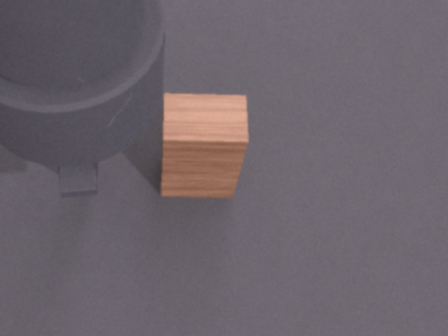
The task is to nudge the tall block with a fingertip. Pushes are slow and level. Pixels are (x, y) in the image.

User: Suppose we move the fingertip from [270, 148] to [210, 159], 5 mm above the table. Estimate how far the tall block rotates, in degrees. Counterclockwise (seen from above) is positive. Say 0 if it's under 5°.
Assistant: 8
